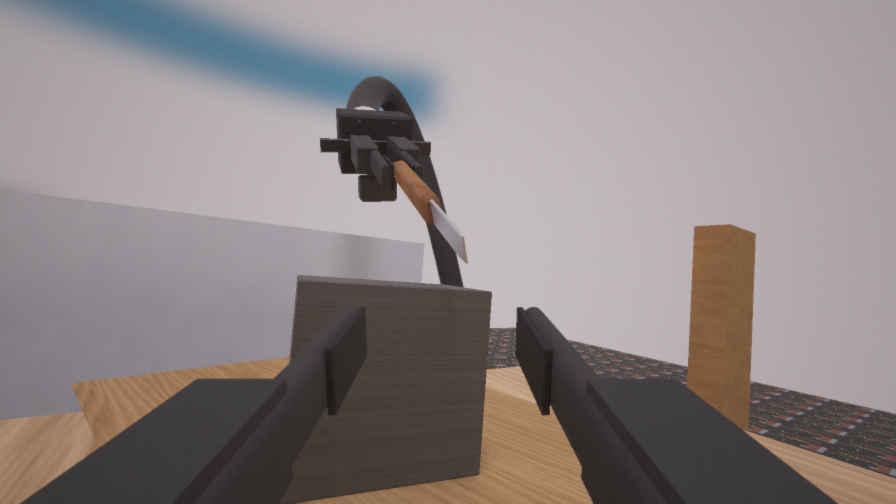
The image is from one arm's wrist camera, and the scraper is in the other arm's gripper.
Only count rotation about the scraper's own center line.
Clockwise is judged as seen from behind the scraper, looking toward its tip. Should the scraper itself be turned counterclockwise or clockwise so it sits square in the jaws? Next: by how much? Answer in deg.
15° counterclockwise
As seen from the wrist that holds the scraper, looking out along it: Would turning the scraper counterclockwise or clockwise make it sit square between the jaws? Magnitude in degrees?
15° counterclockwise
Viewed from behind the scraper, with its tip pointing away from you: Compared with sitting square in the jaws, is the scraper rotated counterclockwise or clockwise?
clockwise
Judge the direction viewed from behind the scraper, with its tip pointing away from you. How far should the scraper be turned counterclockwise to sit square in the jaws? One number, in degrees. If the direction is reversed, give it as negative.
+15
